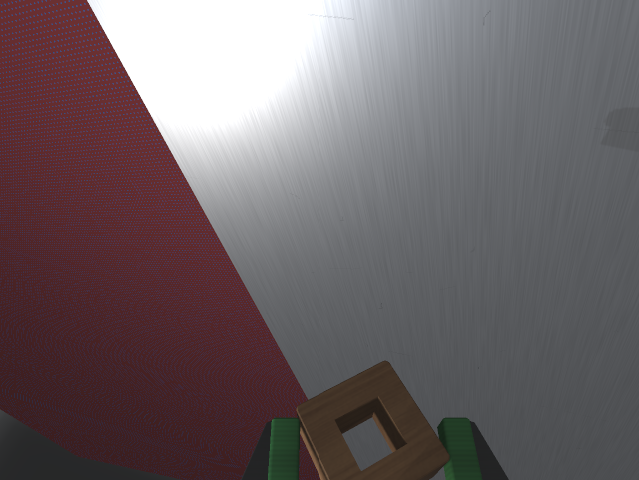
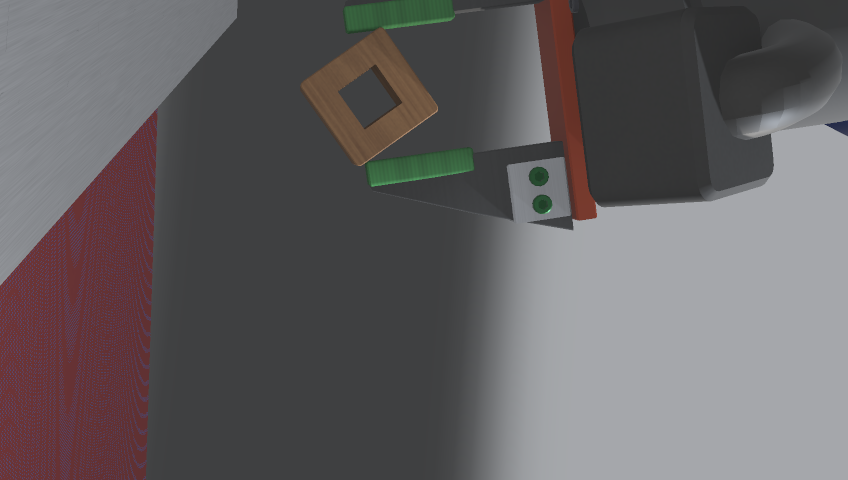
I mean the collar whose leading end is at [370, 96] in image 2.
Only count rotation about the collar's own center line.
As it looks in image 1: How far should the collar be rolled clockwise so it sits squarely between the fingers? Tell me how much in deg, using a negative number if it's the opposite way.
+27

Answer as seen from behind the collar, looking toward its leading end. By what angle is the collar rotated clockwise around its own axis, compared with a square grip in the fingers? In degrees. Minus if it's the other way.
+27
